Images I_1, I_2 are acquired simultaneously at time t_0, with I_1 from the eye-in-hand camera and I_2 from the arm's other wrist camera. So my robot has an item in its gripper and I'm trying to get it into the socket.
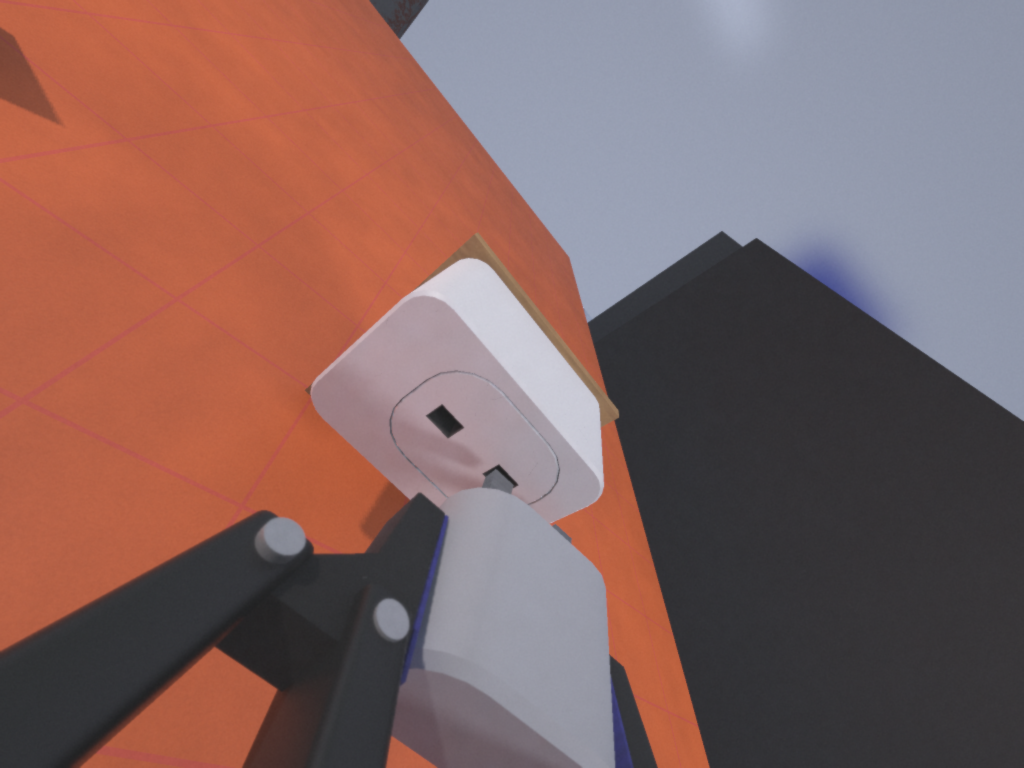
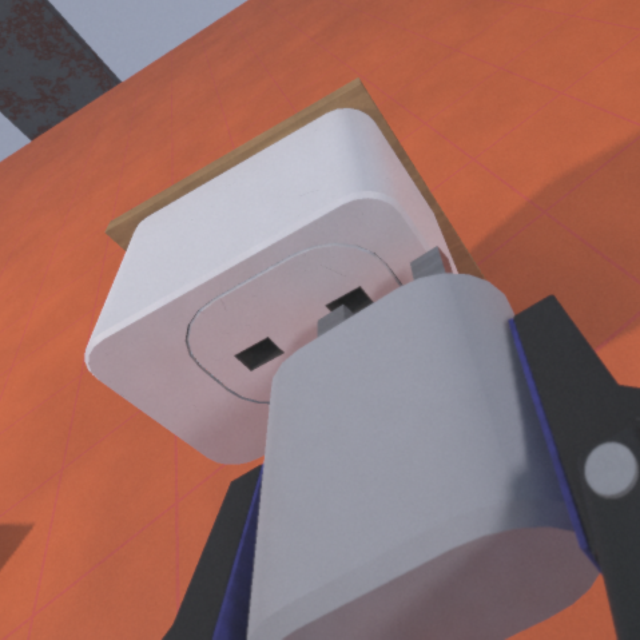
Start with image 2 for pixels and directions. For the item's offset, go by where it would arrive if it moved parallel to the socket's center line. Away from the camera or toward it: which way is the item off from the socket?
toward
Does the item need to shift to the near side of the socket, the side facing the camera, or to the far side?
far
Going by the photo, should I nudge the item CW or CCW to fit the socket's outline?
Nudge it 6.0° CW.
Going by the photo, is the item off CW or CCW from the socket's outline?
It's off 6.0° CCW.
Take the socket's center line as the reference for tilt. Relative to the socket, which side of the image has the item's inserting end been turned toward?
Right
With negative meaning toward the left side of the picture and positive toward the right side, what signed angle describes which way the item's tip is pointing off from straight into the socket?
+3.0°
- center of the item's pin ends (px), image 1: (529, 507)
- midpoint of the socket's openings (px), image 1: (473, 451)
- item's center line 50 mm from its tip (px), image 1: (487, 739)
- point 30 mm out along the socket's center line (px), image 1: (435, 544)
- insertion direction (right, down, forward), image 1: [0.16, -0.46, 0.87]
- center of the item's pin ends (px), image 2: (381, 287)
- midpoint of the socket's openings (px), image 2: (304, 329)
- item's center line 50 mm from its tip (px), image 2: (427, 605)
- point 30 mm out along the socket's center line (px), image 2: (309, 476)
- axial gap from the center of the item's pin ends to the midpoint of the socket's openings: 4.2 mm
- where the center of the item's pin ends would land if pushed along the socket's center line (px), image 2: (378, 273)
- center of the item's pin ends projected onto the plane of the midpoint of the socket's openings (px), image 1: (531, 495)
